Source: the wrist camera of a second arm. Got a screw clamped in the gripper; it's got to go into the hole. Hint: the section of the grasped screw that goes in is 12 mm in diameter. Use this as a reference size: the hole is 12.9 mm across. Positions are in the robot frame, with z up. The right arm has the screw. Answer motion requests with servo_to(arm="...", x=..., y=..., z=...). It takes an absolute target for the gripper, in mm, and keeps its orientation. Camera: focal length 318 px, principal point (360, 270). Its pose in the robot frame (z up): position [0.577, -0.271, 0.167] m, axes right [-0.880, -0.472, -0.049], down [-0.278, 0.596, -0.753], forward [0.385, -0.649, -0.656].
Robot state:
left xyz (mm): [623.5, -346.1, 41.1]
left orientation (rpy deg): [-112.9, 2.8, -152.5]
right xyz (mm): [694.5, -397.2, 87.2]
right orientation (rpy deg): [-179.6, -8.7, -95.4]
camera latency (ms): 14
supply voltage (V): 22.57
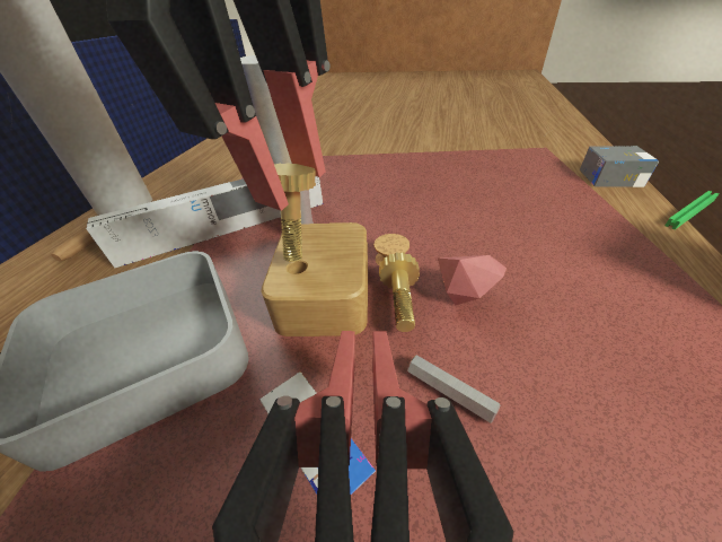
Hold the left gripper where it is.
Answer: servo_to(arm="left", x=623.5, y=-346.1, z=41.1)

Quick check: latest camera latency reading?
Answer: 14 ms
